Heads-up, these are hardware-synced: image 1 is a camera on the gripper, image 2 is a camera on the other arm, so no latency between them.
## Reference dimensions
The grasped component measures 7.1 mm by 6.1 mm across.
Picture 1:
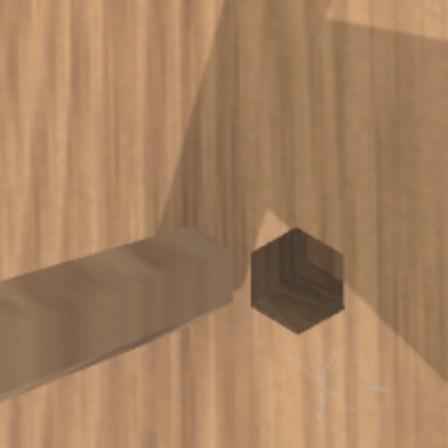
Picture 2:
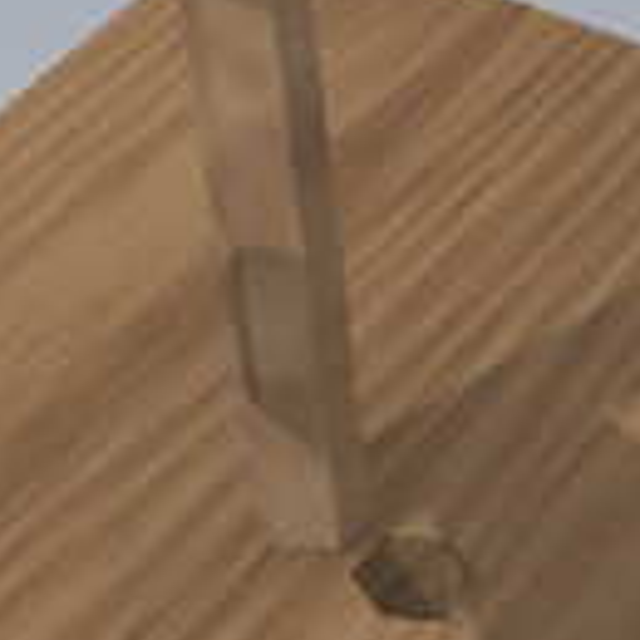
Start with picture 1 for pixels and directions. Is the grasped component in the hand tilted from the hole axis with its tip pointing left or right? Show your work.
Tip at (192, 275)
30 mm back along its center line: (7, 339)
If it were straight, that would be at (77, 352)
The difference has a component of 72.0 px left
At about 16.43 px/mm, that's 72.0 / 16.43 = 4.4 mm
Its back end leans asin(4.4 / 30) = 8° that way, so its tip points right
=> right

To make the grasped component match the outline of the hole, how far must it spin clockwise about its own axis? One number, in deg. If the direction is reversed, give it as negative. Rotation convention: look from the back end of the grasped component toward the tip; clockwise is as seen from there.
0

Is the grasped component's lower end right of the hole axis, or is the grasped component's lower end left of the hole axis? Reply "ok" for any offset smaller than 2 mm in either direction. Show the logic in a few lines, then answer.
Tip at (192, 275), hole at (297, 281)
Gap along the axis ≈ 0.6 mm
Pushed straight in, it lands at (194, 273)
Its miss has a component of 103.2 px left
Scale that way ≈ 13.88 px/mm
Offset = 103.2 / 13.88 = 7.4 mm
=> left

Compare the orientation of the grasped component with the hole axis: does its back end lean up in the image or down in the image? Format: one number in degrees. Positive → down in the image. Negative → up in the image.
-1

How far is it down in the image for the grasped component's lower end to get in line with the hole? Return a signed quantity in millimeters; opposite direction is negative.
0.2
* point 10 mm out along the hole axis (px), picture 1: (270, 304)
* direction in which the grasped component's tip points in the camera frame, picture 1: [0.39, -0.01, 0.92]
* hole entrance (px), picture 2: (415, 577)
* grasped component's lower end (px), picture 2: (313, 514)
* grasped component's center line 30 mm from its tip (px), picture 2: (259, 101)
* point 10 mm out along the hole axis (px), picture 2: (422, 459)
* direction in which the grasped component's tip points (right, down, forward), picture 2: [0.17, 0.83, 0.52]
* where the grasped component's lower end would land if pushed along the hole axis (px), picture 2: (312, 521)

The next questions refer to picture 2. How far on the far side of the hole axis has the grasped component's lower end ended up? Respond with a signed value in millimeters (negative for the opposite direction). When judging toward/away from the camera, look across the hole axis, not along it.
4.0

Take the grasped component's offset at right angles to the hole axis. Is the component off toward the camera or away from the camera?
away from the camera
